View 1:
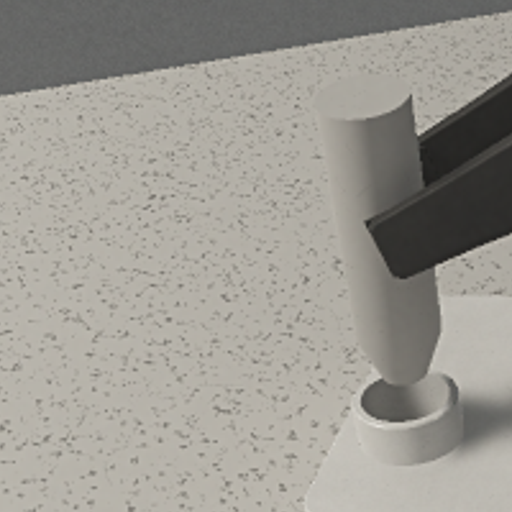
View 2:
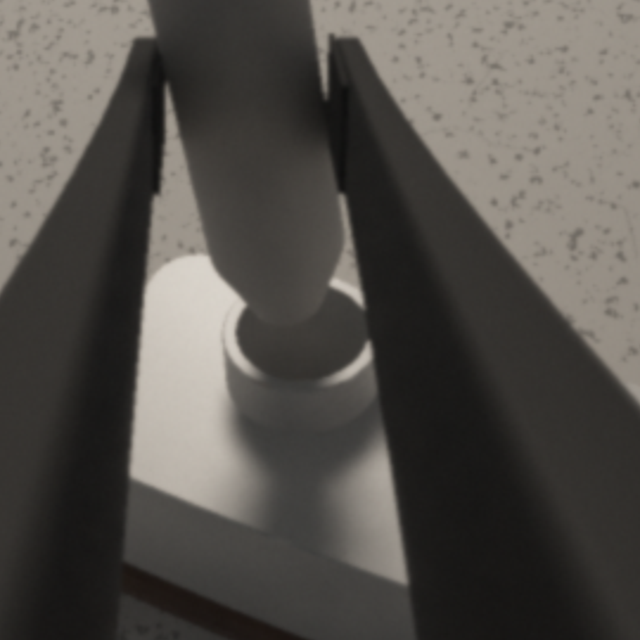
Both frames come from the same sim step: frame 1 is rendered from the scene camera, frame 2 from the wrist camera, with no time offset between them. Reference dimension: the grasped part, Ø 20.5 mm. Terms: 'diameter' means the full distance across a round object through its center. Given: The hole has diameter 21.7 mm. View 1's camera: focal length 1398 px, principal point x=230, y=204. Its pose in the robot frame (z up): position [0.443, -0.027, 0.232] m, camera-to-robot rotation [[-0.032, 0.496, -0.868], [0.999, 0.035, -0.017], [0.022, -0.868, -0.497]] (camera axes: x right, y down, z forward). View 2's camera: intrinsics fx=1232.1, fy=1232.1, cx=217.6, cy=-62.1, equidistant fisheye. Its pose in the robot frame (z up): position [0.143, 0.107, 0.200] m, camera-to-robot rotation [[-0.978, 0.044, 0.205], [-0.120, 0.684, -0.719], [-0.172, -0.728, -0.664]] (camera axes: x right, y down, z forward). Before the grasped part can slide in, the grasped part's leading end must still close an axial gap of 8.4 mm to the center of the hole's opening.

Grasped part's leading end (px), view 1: x=404, y=370
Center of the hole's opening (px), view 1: x=404, y=396
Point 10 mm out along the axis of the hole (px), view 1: x=398, y=361
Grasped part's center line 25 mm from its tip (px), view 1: x=391, y=284
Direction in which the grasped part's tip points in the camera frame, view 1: [0.18, 0.85, 0.50]
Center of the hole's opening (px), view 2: x=302, y=329
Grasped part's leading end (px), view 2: x=287, y=298
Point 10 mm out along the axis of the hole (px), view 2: x=301, y=287
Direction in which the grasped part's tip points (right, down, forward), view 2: [0.17, 0.85, 0.50]
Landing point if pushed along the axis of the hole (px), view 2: x=288, y=333
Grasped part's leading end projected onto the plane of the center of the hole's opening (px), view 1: x=409, y=400

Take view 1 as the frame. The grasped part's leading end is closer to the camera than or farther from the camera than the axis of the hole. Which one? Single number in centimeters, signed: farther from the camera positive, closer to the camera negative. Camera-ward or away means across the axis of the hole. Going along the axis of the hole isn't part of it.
-0.21

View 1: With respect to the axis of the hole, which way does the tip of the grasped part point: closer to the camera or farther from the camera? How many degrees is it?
6 deg farther

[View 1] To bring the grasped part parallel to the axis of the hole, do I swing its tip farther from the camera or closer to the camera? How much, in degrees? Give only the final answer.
6 deg closer

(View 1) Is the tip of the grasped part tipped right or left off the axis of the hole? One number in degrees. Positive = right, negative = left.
-1

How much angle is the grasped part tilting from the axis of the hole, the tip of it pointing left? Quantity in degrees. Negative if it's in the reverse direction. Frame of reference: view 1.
+1
